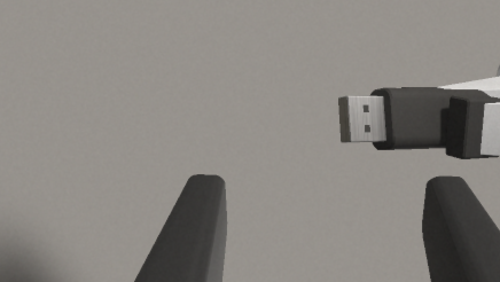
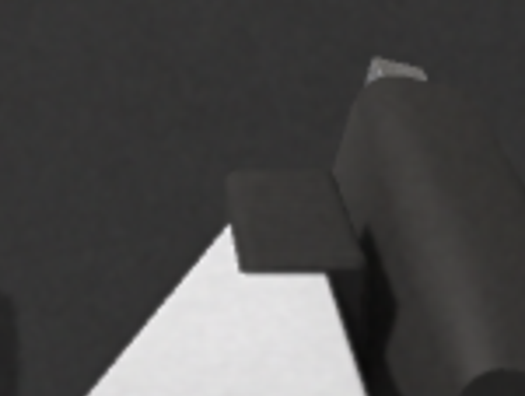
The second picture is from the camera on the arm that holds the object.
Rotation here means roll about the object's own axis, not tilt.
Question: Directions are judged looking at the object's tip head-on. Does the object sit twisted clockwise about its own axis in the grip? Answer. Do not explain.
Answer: no
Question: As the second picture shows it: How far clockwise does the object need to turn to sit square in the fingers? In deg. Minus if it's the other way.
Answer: -14
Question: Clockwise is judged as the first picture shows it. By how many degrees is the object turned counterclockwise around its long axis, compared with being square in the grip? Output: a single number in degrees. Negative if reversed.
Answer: 14
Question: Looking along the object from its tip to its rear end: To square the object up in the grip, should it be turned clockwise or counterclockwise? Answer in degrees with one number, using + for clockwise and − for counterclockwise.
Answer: 14
